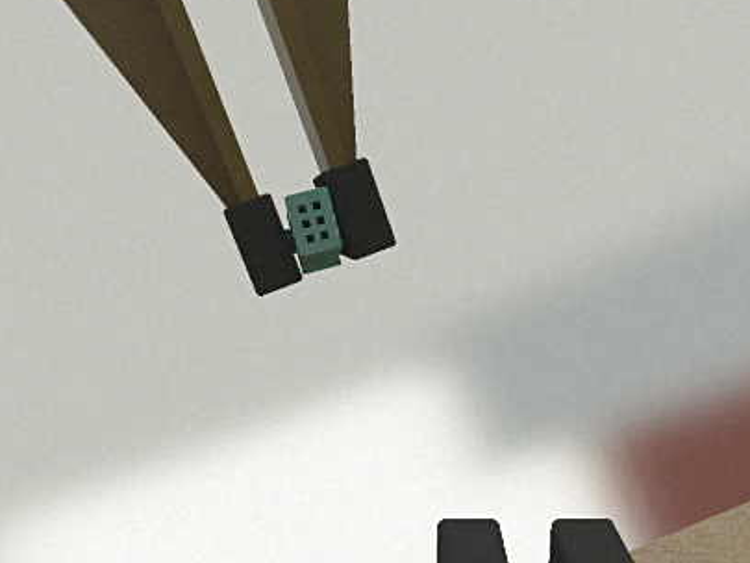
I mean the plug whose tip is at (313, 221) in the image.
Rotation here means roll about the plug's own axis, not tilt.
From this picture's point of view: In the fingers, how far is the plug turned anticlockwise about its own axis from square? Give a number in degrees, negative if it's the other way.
-6.0
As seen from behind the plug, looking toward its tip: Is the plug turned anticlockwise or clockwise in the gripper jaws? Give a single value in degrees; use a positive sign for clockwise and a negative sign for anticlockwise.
-6.0
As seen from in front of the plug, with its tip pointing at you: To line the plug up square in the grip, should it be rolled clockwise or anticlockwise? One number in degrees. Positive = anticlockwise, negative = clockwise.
6.0
